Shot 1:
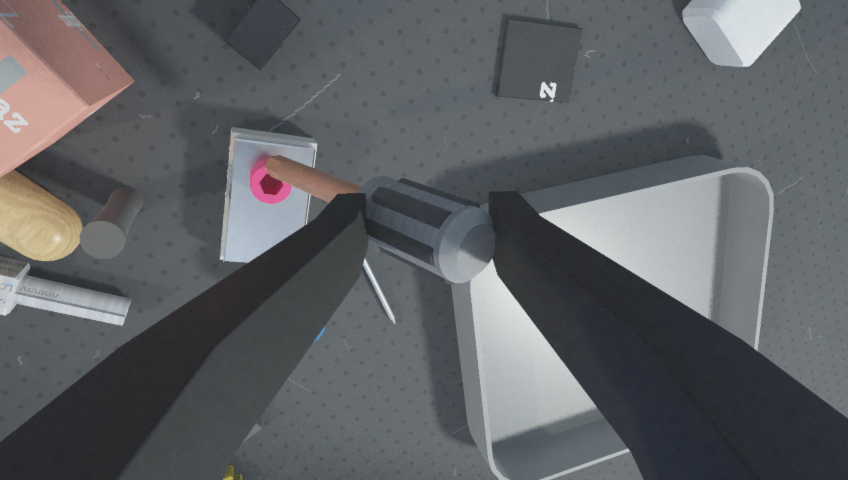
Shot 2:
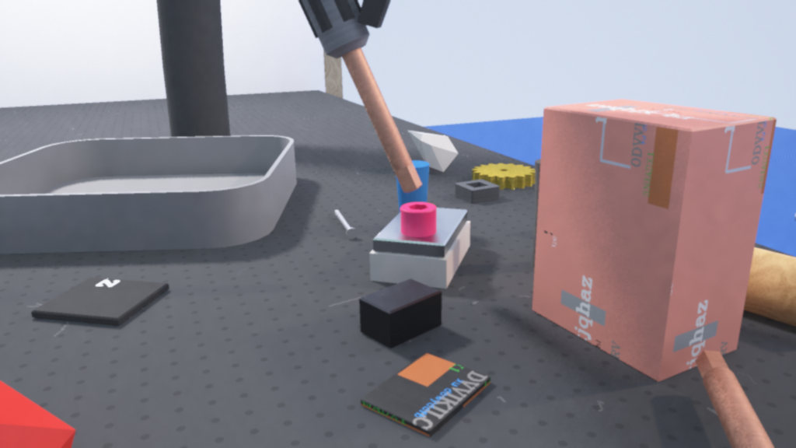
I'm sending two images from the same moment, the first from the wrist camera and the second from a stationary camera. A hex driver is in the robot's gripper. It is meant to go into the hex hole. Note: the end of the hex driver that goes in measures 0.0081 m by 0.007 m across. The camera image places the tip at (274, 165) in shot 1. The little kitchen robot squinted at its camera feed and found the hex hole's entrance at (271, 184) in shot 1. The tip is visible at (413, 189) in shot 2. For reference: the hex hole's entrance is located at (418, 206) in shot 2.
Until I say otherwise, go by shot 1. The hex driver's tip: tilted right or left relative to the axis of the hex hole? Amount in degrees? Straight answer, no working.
left, 24°
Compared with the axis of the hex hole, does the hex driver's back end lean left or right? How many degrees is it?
right, 24°
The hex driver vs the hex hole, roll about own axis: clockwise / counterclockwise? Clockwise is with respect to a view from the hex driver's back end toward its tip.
counterclockwise
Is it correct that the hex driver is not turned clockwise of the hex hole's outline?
Yes
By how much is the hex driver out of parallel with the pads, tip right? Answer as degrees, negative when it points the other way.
-41
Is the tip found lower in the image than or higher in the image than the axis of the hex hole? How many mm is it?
higher, 9.4 mm
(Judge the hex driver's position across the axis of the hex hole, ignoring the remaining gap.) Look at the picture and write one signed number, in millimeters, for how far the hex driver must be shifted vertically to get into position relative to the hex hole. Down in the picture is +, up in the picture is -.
+9.4 mm
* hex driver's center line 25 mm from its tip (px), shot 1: (311, 180)
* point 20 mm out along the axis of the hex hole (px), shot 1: (274, 199)
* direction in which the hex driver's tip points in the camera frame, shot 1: [-0.65, -0.29, 0.70]
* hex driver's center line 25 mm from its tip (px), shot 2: (387, 132)
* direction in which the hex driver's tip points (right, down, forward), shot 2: [0.41, 0.88, 0.22]
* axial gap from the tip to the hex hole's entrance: 10.2 mm
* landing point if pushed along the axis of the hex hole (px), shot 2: (413, 213)
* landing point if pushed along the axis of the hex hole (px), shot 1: (273, 159)
